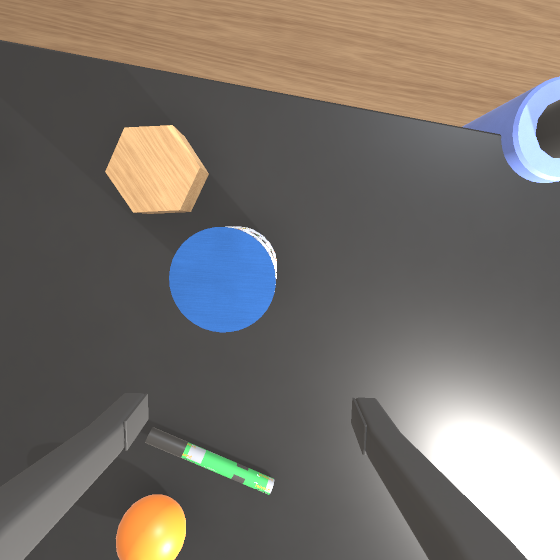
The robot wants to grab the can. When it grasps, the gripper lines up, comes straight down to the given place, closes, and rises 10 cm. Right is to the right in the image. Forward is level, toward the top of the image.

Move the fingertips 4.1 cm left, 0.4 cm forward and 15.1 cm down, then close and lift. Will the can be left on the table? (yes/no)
yes

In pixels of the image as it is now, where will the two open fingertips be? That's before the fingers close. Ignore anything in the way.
(163, 310) and (263, 312)

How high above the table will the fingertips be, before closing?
7.2 cm
